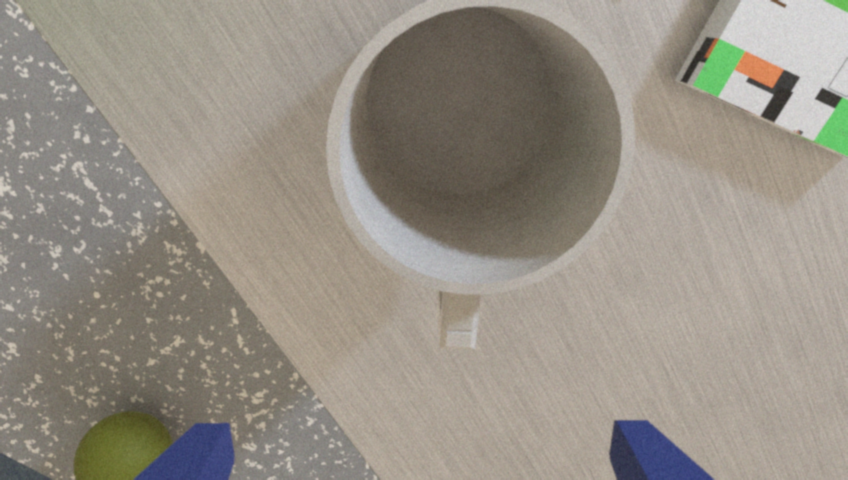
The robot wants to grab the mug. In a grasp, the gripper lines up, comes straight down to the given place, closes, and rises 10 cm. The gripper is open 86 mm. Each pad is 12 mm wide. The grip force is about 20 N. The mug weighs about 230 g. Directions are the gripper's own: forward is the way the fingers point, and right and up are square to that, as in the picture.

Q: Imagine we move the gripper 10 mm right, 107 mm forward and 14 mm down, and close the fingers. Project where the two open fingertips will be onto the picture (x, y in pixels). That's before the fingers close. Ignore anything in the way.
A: [340, 284] and [552, 283]

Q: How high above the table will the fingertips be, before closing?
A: 30 mm

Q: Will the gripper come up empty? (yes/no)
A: no

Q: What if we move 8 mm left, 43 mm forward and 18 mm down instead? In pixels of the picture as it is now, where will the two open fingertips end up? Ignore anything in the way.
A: [255, 390] and [536, 388]

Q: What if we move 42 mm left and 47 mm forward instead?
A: [137, 333] and [423, 331]
